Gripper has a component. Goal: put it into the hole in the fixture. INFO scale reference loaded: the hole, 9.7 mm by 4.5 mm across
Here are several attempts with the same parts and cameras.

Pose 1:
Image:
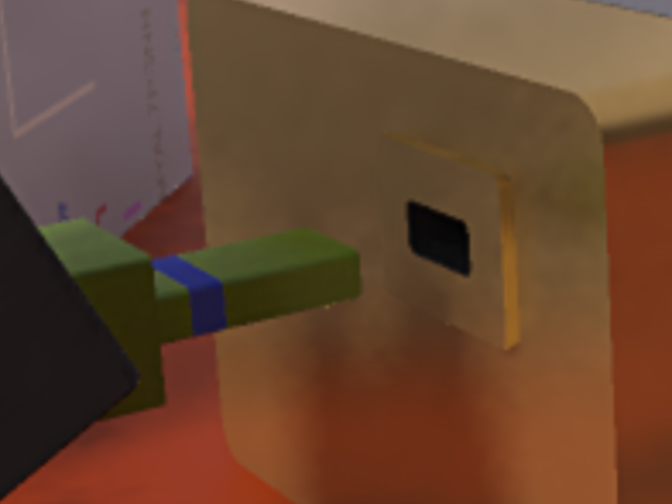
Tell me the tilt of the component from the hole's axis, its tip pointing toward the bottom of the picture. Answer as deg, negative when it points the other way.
0
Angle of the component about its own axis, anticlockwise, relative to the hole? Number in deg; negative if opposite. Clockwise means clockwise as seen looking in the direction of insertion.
0
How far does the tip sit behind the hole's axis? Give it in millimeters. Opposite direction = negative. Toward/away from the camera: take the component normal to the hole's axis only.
0.0
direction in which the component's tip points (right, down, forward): [0.89, -0.18, 0.41]

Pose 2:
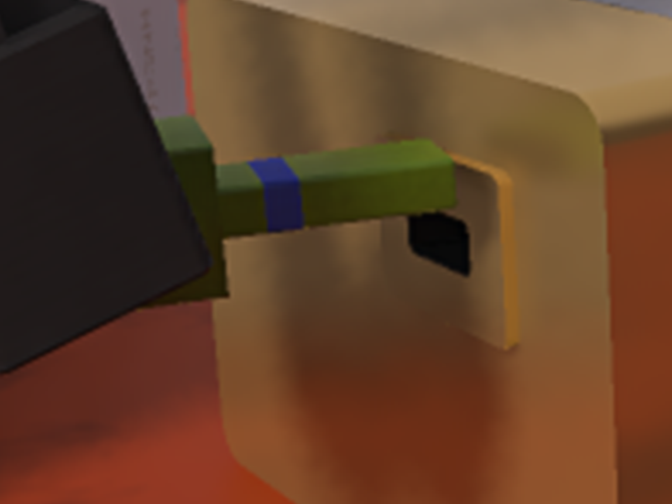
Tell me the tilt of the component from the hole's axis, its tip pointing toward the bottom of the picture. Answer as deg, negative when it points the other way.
5
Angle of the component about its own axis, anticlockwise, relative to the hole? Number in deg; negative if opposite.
3
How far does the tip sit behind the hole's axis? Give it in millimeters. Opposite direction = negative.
-8.0
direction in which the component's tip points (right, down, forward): [0.98, -0.13, 0.12]

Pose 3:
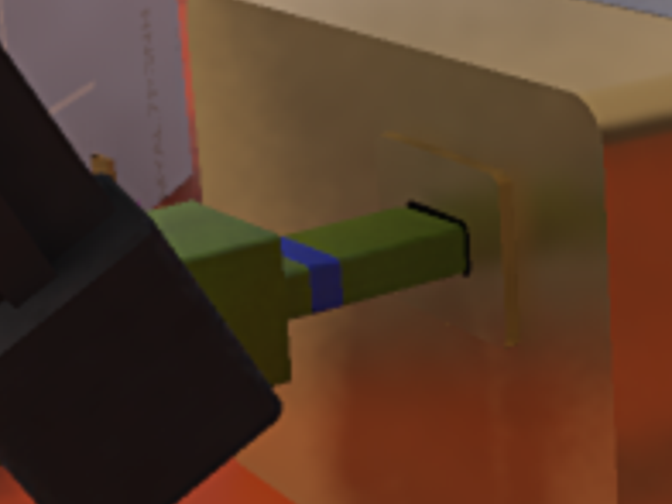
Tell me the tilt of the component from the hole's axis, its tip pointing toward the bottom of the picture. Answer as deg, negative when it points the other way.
-1
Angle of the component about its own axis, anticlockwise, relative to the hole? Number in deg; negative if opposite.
0
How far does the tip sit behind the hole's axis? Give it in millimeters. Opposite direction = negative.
-0.1
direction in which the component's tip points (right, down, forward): [0.86, -0.20, 0.48]

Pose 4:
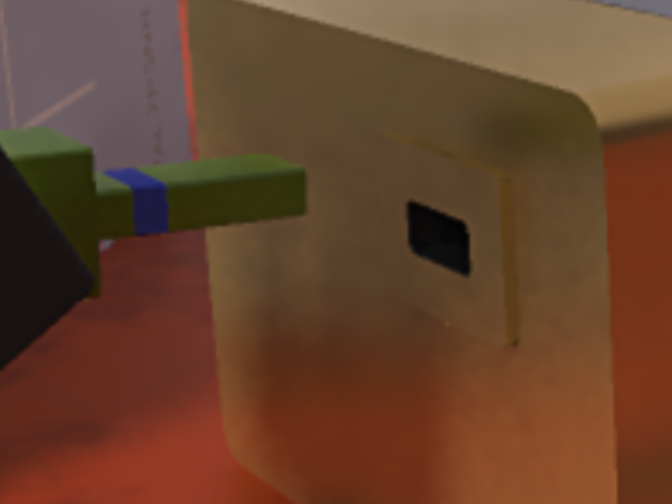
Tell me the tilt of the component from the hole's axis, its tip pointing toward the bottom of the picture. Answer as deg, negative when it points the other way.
5
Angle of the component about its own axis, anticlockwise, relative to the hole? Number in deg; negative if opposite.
3
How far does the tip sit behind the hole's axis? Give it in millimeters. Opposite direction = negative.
5.6
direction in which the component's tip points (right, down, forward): [0.93, -0.11, 0.34]

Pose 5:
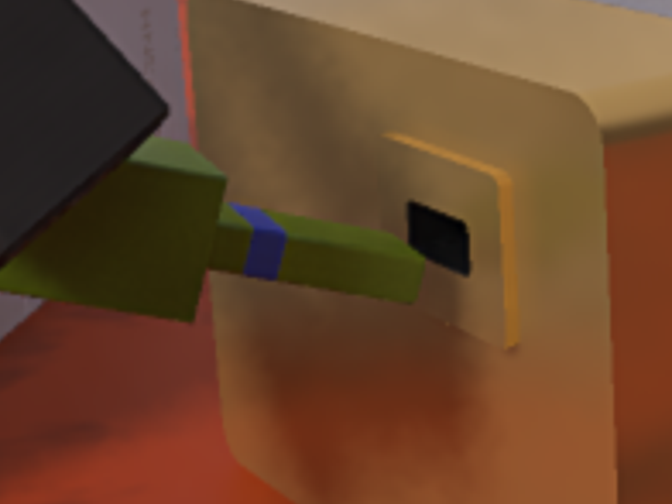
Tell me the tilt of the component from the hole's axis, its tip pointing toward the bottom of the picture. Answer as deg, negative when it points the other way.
21
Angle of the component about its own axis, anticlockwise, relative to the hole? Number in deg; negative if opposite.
-1
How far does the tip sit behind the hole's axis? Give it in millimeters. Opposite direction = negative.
0.6
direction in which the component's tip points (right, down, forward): [0.94, 0.18, 0.30]

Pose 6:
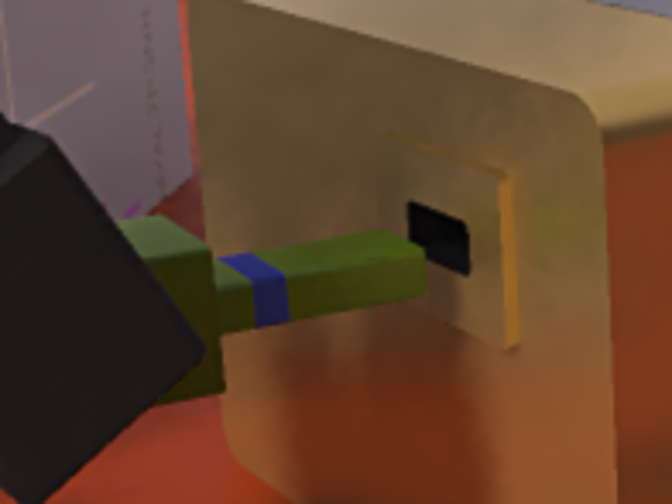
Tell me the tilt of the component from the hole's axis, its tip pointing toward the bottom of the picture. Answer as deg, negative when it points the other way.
2
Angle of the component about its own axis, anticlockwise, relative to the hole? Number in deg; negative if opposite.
3
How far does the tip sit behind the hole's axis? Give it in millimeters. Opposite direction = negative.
1.2
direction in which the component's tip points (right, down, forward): [0.94, -0.16, 0.30]

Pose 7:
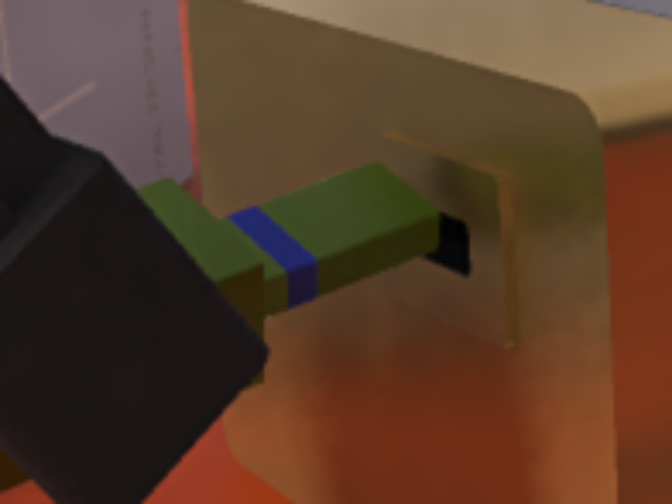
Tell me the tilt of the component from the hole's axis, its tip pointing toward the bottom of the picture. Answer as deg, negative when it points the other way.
-8
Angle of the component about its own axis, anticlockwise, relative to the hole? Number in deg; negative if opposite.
-19
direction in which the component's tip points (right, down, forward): [0.84, -0.31, 0.45]

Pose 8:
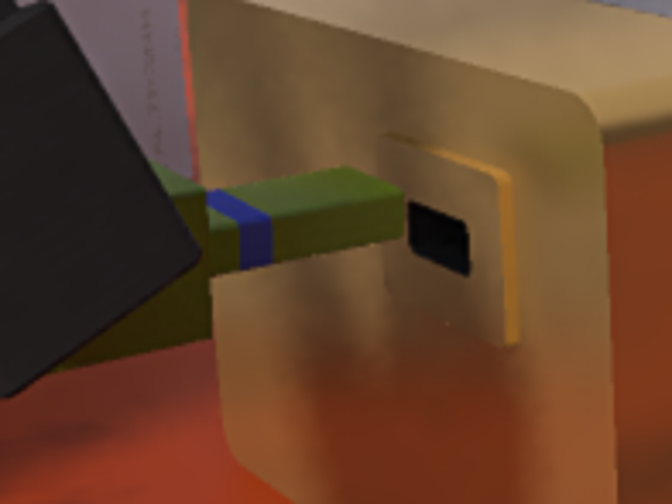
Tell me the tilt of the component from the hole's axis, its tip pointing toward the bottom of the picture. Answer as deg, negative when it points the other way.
1
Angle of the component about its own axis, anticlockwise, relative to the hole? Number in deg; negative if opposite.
-2
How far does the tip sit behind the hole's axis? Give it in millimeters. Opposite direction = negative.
-2.5
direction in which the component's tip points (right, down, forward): [0.88, -0.16, 0.44]
